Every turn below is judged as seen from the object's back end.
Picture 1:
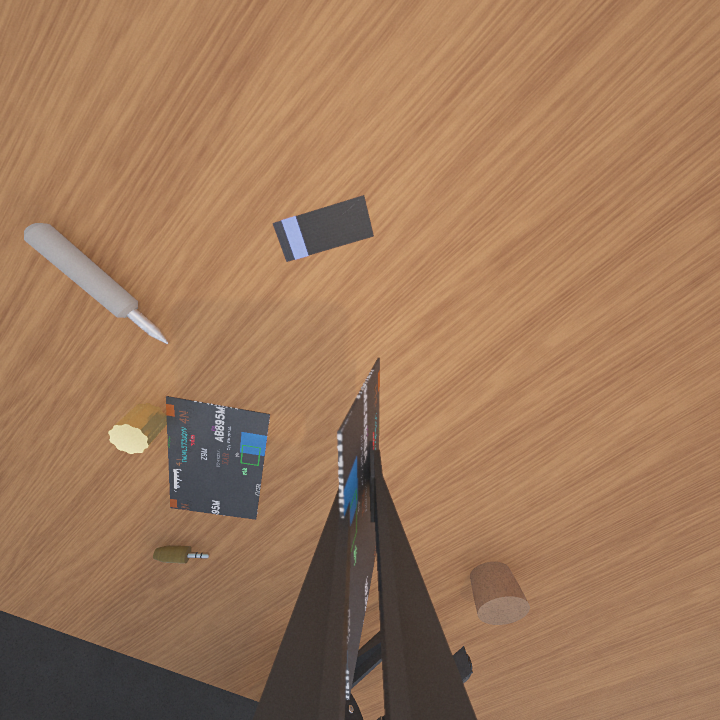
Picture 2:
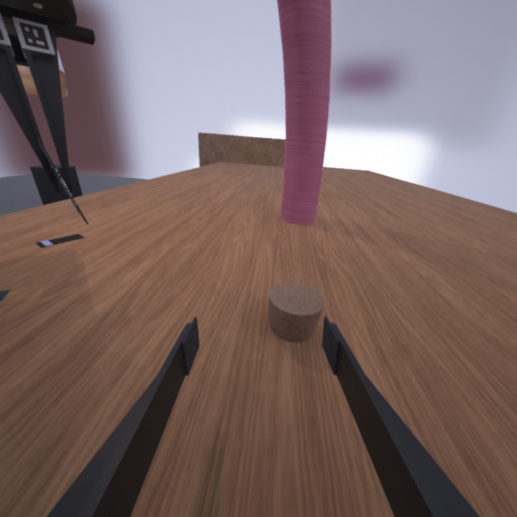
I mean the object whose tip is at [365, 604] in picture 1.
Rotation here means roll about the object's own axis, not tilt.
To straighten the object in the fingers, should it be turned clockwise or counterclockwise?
counterclockwise
